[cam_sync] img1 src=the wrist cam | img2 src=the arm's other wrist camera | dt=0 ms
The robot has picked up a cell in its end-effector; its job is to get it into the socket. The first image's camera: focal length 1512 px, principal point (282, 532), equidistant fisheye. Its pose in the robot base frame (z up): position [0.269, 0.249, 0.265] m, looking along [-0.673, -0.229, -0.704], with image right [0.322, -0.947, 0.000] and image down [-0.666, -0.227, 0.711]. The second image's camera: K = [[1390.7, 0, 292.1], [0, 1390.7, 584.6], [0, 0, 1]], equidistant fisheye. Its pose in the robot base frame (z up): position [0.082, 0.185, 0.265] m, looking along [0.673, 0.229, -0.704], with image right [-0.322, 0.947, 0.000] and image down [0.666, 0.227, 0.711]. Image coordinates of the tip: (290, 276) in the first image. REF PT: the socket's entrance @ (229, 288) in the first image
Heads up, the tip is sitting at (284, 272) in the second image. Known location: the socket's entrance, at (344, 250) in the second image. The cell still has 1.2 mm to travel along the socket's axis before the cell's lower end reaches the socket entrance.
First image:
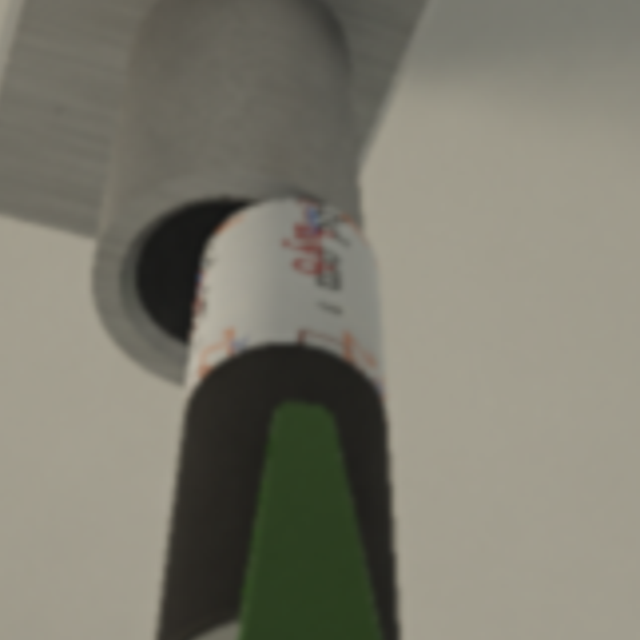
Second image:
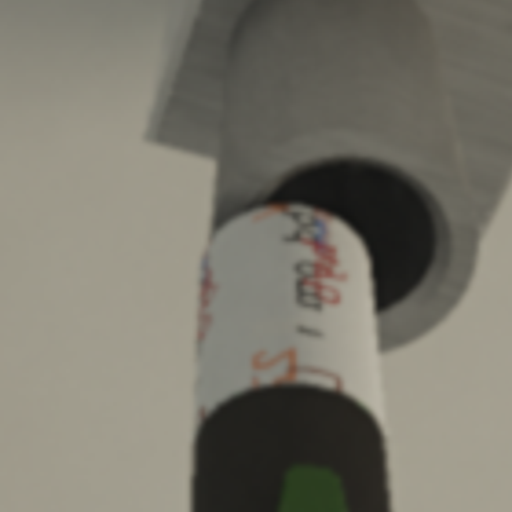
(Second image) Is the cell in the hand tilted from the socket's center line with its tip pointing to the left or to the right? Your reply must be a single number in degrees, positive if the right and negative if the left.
-1
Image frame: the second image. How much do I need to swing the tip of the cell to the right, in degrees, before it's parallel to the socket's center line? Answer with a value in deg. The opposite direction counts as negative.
1
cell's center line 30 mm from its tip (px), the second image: (289, 444)
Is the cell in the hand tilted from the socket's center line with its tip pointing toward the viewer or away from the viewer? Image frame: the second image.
toward
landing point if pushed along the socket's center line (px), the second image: (284, 267)
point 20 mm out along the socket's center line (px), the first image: (224, 395)
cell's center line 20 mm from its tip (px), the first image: (287, 368)
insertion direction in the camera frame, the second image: [0.00, -0.71, 0.70]
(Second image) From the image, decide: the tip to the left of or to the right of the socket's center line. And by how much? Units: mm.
left, 7.4 mm
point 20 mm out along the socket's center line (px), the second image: (349, 343)
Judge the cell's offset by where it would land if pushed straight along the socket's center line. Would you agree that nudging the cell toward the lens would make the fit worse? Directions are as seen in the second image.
No
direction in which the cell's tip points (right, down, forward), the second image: [-0.02, -0.78, 0.63]
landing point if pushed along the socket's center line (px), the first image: (290, 271)
